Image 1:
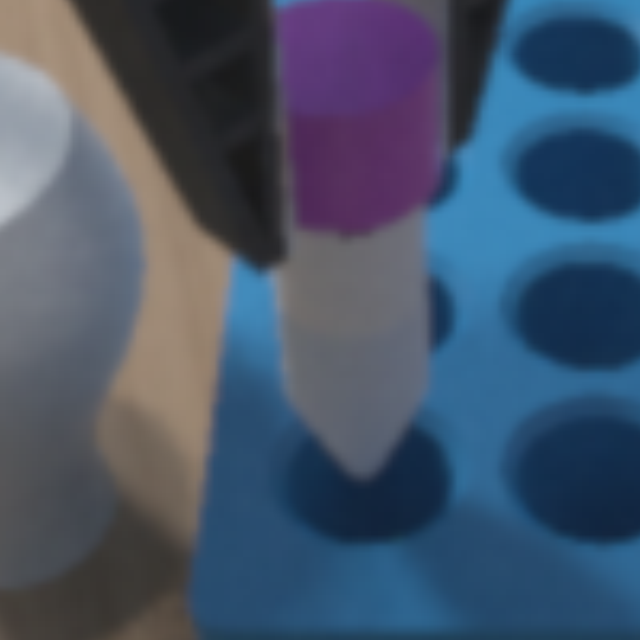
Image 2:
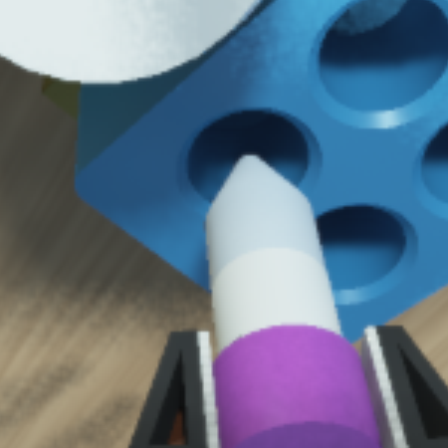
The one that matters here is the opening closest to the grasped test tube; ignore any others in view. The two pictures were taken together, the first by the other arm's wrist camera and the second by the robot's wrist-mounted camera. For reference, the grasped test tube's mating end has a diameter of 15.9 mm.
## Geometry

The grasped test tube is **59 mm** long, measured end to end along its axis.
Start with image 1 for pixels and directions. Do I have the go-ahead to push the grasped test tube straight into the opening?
Yes. It's lined up and straight, so slide it straight in.
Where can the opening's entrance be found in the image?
x=368, y=468
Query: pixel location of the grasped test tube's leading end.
x=363, y=463
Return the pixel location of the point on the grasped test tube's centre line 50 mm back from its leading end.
x=340, y=125
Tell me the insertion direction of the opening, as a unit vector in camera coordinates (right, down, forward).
[-0.05, 0.65, 0.75]
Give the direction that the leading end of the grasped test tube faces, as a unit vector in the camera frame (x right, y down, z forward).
[-0.05, 0.66, 0.75]
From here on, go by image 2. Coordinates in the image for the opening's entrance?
x=248, y=169
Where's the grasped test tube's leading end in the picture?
x=249, y=165
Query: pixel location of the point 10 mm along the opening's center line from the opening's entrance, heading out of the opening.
x=255, y=209
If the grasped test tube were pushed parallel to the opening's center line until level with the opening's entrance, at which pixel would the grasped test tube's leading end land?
x=249, y=164
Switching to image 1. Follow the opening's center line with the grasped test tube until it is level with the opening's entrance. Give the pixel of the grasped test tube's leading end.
x=363, y=464
